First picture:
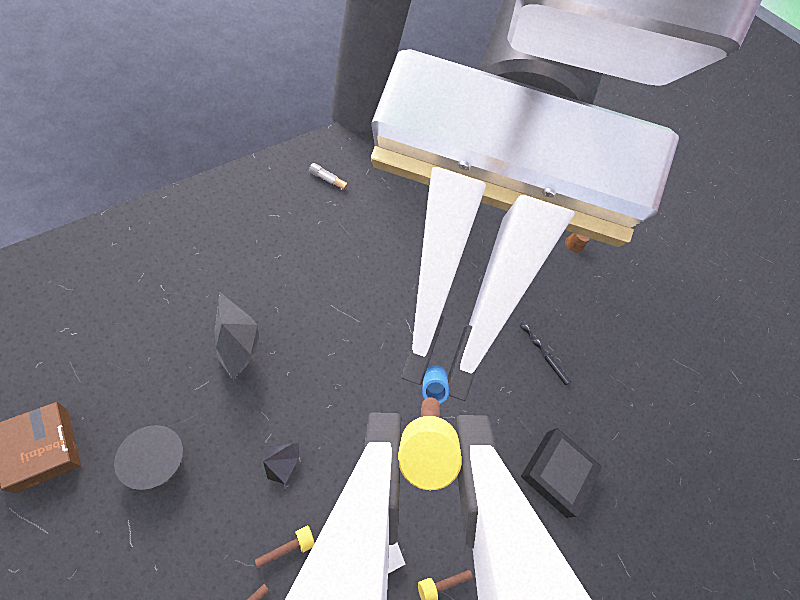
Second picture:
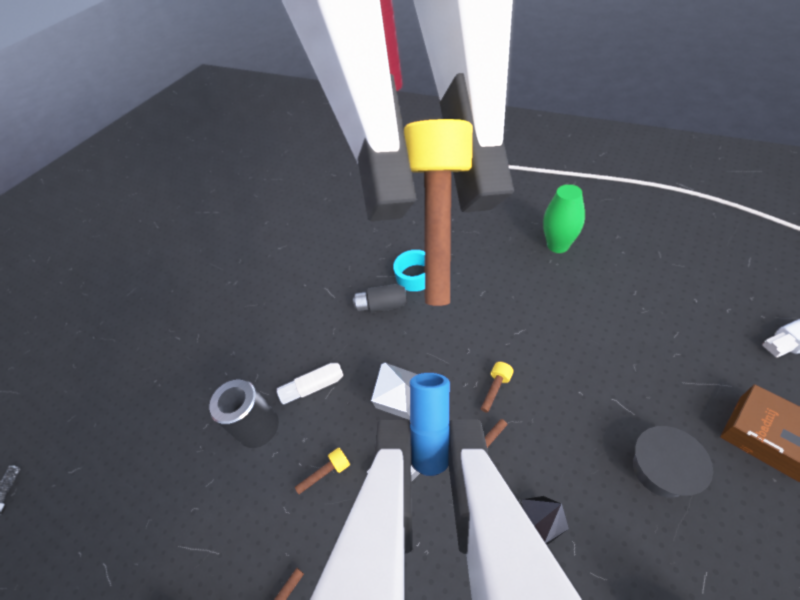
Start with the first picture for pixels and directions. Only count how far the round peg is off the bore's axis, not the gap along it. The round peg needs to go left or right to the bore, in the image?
Right

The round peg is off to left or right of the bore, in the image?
Left

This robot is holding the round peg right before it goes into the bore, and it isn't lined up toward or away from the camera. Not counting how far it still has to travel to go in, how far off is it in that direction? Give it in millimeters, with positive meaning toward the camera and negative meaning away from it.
+0.8 mm

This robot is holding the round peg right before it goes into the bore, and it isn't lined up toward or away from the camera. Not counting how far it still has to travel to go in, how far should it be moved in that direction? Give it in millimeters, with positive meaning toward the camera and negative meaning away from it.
-0.8 mm
